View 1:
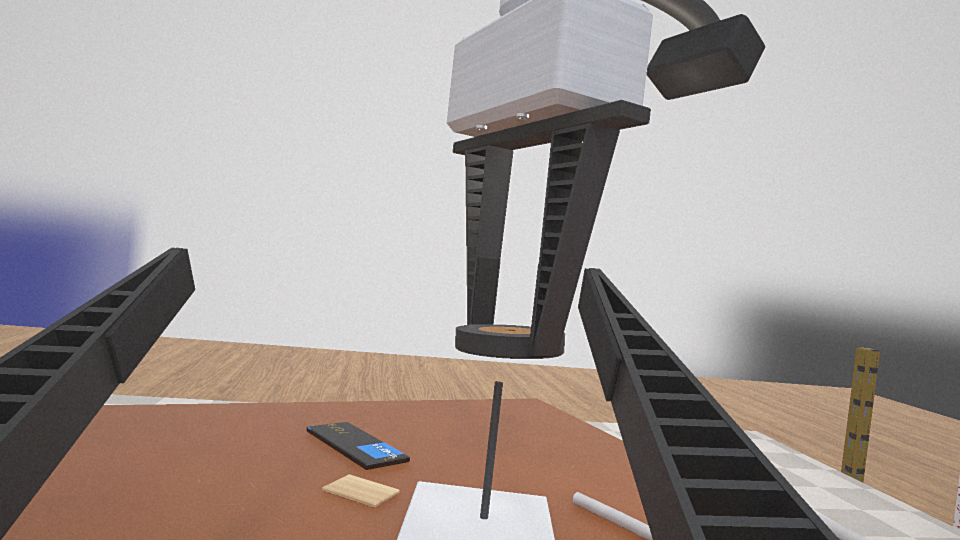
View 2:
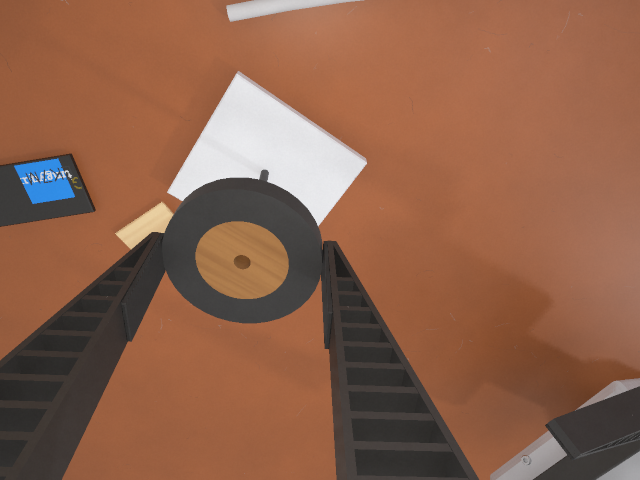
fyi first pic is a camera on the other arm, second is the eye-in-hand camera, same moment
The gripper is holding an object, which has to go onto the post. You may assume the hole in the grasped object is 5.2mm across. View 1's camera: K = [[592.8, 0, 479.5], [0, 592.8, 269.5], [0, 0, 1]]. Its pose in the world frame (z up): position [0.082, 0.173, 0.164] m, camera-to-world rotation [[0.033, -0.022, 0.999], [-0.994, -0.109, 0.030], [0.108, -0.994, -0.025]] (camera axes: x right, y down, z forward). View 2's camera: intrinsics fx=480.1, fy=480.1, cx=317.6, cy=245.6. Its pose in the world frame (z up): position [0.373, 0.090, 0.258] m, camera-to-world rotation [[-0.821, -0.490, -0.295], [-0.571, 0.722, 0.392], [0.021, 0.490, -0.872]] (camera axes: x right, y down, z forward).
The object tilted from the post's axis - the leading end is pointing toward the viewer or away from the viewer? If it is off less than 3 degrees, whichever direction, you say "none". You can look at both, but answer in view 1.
none
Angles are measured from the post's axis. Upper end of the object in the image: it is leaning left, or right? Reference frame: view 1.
left
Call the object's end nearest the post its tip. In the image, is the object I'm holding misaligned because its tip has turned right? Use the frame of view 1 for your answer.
Yes
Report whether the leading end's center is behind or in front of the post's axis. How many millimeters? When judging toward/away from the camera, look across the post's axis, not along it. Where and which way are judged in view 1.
Behind, 2 mm
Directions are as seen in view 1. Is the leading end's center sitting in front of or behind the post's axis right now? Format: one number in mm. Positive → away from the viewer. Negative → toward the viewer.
2
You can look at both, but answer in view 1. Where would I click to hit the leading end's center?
x=509, y=350
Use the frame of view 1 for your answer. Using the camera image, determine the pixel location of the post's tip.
x=498, y=382
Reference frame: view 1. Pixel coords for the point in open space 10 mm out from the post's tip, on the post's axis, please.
x=501, y=359
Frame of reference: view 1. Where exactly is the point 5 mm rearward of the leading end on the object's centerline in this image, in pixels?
x=509, y=339
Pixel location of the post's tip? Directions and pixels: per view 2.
x=251, y=235
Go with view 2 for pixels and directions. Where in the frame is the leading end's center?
x=246, y=246
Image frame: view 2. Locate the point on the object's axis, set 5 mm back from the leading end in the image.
x=244, y=254
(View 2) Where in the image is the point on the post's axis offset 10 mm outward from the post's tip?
x=248, y=249
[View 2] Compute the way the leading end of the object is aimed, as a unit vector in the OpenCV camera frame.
[0.03, -0.53, 0.85]
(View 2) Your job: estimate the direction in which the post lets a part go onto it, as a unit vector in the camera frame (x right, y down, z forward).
[-0.02, -0.49, 0.87]
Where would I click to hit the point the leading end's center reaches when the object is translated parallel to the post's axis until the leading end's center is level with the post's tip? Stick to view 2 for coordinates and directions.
x=251, y=226
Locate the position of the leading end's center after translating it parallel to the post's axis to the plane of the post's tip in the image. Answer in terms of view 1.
x=505, y=382
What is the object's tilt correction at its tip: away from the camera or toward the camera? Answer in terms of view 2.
The tip needs 3° away from the camera.
